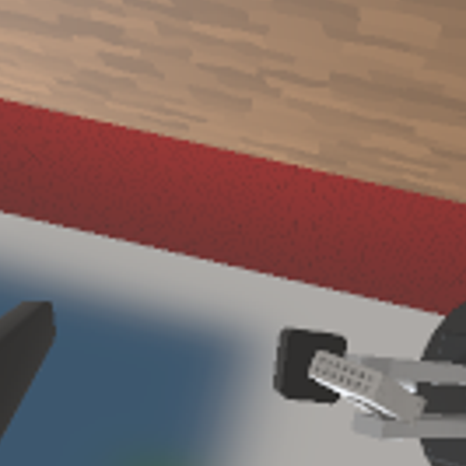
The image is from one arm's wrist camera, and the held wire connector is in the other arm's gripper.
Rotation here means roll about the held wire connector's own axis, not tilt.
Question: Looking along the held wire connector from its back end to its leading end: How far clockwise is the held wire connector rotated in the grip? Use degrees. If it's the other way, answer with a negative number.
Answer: -9
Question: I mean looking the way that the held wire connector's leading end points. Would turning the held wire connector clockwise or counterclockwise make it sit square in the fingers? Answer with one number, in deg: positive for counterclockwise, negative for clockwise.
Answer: -9
